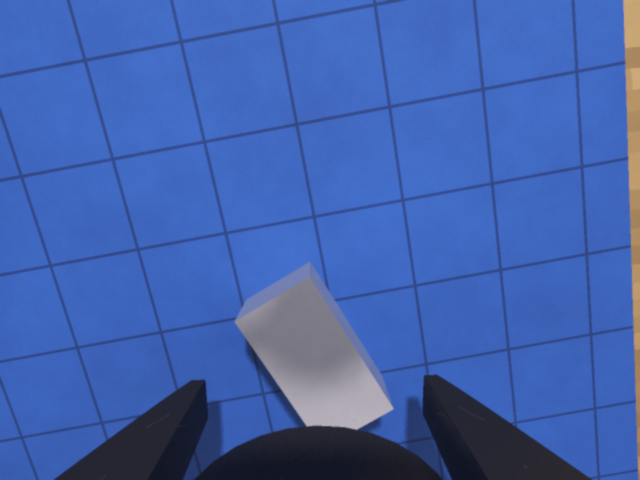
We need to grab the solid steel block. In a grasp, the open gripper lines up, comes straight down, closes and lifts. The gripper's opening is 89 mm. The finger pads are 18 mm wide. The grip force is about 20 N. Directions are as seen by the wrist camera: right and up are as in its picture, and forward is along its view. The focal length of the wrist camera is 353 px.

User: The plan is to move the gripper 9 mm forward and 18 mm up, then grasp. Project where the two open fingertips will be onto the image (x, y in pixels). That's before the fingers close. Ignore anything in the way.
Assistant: (214, 348) and (417, 344)

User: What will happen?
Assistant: It's held firmly, and lifts cleanly.
